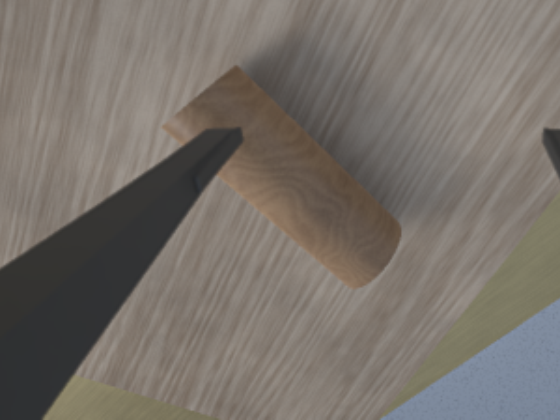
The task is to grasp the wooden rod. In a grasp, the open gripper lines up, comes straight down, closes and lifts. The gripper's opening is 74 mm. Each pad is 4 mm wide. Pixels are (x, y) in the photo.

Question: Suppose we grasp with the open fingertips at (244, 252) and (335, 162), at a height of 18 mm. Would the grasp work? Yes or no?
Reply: Yes
